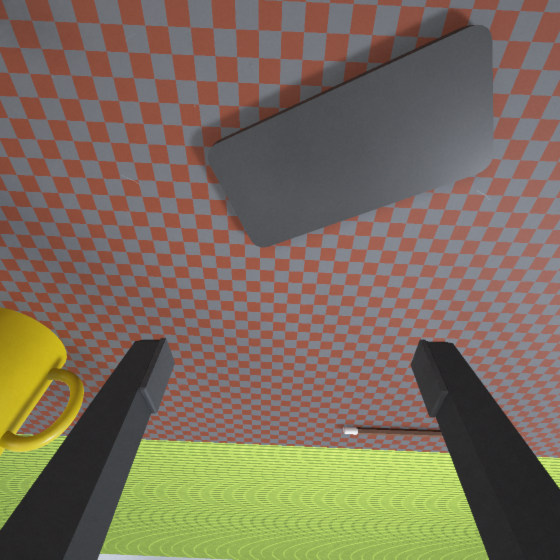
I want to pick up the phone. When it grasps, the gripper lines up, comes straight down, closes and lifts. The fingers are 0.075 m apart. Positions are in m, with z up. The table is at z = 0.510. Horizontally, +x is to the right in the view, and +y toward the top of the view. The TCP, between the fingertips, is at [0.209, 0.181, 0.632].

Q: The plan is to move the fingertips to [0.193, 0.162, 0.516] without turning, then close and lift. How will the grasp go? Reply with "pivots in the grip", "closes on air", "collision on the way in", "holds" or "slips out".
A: collision on the way in
